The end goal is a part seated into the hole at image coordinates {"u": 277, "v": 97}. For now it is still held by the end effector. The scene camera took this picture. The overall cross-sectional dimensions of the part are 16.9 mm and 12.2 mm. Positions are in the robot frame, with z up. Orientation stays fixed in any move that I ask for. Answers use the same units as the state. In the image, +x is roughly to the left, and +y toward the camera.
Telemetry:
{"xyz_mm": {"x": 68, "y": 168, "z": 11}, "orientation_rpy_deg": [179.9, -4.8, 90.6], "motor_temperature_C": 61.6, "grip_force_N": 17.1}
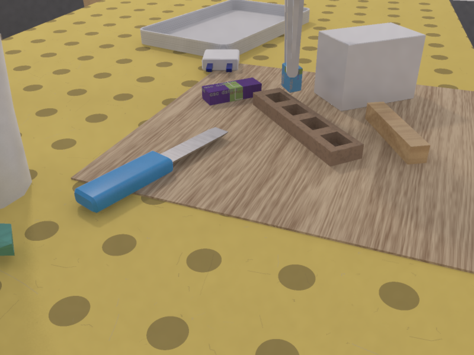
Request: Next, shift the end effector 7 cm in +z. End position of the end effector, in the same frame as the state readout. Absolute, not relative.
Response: {"x": 68, "y": 168, "z": 81}
